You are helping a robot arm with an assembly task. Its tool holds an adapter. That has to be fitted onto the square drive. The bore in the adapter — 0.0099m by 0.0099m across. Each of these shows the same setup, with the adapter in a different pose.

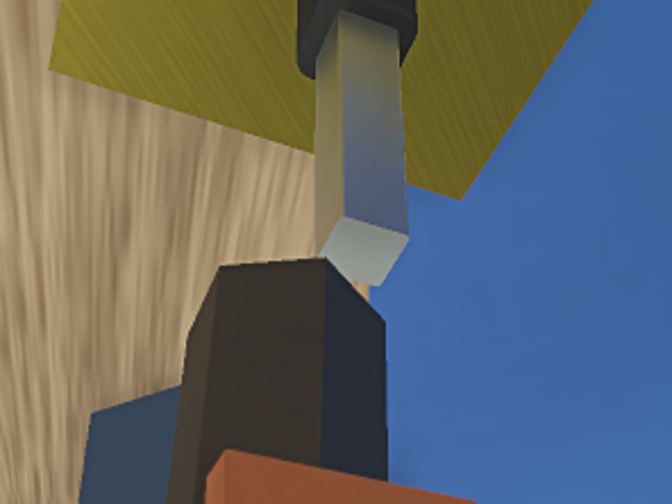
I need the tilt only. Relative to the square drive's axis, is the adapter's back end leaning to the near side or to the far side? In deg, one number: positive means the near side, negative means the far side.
3.7
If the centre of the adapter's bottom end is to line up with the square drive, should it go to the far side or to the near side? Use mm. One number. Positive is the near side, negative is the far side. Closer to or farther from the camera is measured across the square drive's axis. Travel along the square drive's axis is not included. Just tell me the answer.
-3.9
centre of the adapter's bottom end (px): (285, 326)
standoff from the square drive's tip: 15.7 mm

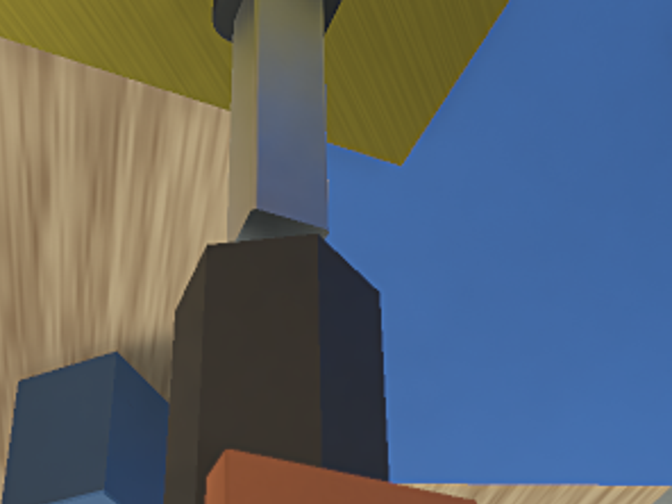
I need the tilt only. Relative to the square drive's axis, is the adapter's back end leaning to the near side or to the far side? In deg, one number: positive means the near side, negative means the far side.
0.0
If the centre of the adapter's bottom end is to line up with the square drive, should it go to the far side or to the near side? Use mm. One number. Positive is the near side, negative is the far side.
0.0
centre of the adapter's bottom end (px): (276, 299)
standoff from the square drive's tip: 7.8 mm

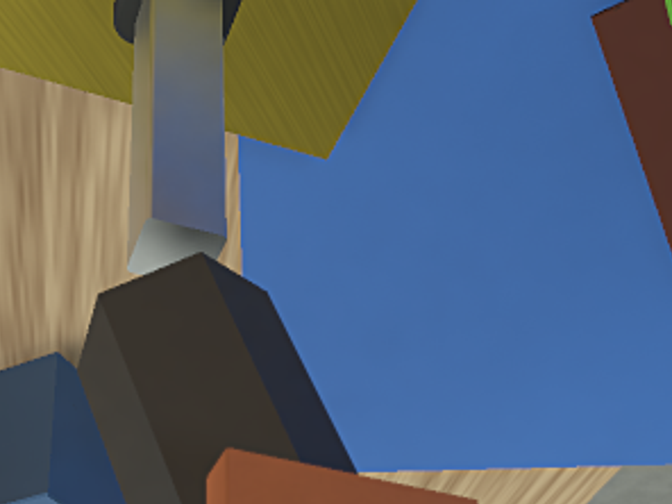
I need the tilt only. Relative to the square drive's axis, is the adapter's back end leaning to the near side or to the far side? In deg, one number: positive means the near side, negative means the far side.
4.7
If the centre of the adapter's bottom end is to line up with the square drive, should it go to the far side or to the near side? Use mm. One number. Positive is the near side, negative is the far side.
1.8
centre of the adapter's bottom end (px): (171, 329)
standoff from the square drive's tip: 9.2 mm

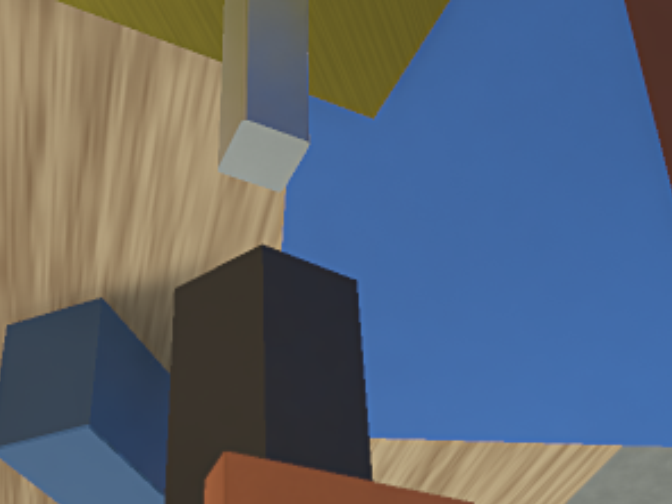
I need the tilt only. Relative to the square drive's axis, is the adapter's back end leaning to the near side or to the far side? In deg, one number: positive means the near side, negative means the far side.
5.0
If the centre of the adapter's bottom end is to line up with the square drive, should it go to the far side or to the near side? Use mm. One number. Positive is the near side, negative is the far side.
-3.8
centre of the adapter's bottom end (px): (268, 319)
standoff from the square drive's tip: 29.5 mm

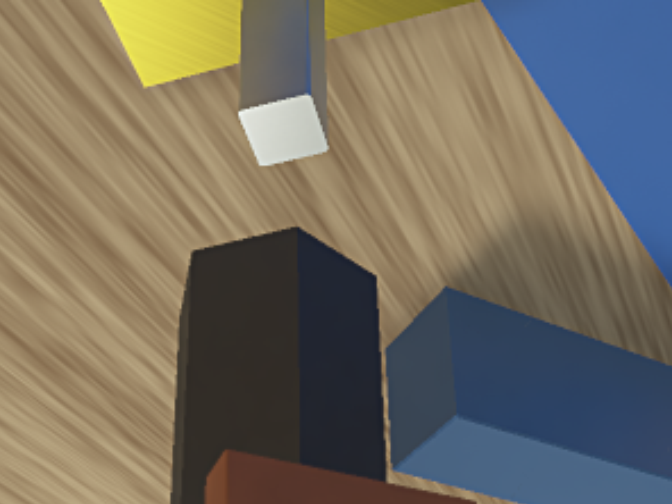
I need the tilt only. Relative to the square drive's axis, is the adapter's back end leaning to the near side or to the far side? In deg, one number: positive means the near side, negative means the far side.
-0.8
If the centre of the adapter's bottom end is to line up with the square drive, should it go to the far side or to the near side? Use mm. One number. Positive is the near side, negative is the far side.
-4.2
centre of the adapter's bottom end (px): (275, 295)
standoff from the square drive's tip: 29.9 mm

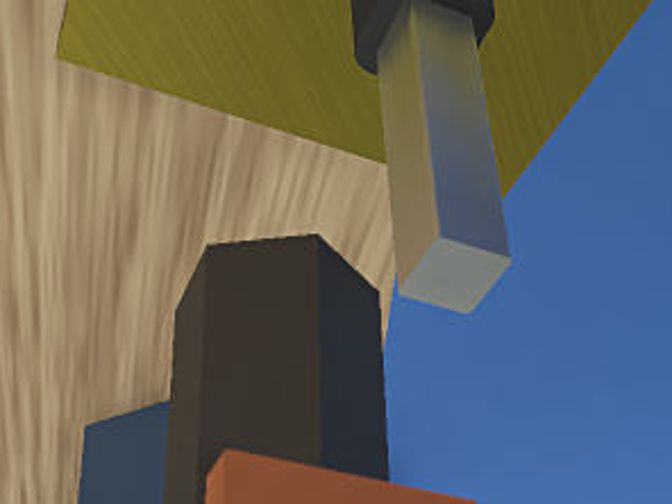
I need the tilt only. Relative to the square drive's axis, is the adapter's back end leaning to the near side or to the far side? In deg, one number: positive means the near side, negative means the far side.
-2.3
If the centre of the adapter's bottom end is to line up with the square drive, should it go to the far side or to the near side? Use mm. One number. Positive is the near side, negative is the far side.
0.3
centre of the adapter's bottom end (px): (276, 299)
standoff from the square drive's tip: 0.7 mm

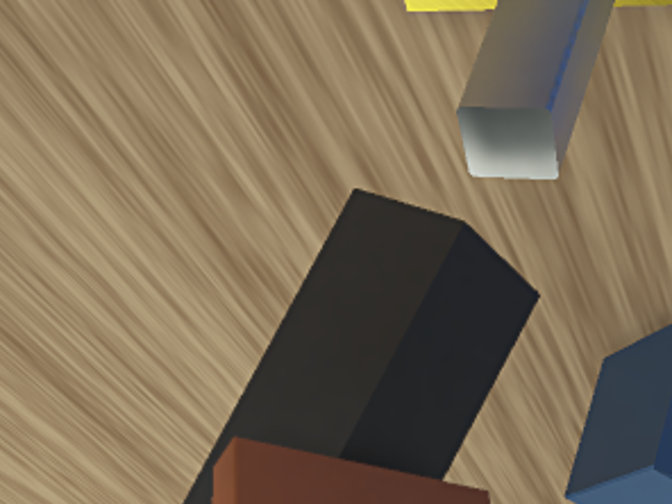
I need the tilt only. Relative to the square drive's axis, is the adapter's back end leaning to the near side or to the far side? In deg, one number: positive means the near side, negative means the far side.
-14.6
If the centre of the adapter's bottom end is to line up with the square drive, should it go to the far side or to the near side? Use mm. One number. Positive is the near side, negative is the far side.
2.2
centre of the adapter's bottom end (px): (434, 258)
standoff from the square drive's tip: 14.1 mm
